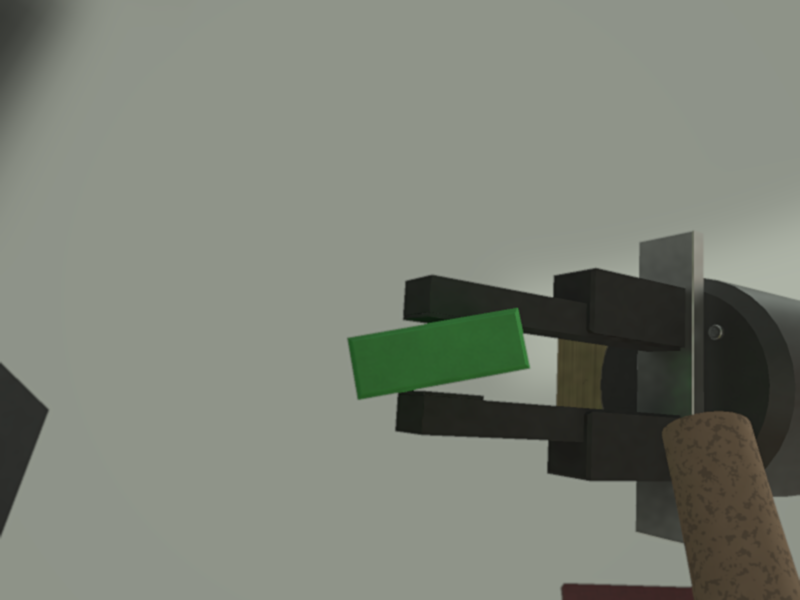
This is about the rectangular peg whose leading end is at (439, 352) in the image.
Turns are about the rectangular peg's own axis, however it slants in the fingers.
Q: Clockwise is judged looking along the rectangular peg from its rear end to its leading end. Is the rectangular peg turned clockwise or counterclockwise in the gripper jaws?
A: clockwise
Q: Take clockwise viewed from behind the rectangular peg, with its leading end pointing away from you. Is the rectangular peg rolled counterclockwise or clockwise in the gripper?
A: clockwise
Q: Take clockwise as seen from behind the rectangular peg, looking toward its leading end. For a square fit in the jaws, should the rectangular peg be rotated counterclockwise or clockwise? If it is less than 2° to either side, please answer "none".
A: counterclockwise
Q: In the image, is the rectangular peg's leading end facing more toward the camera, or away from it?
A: toward
